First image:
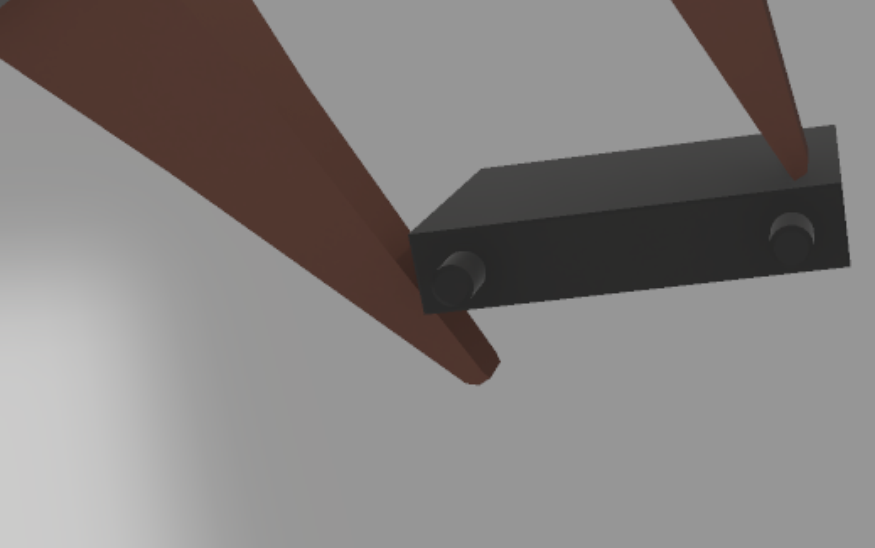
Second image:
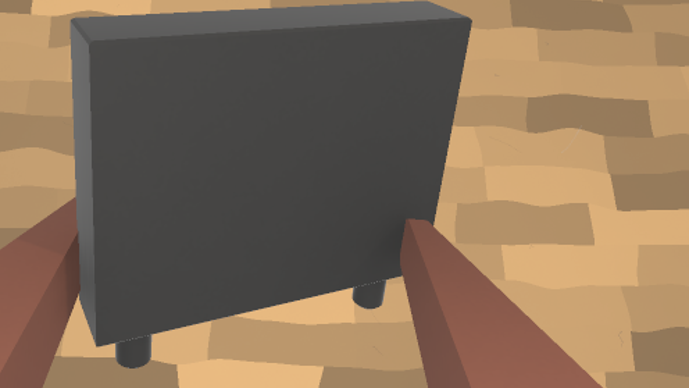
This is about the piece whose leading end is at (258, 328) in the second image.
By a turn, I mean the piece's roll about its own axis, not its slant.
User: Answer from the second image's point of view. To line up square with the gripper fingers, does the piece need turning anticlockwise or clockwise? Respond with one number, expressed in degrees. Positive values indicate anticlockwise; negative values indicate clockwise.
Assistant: -26.5
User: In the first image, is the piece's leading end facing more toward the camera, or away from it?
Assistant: Toward
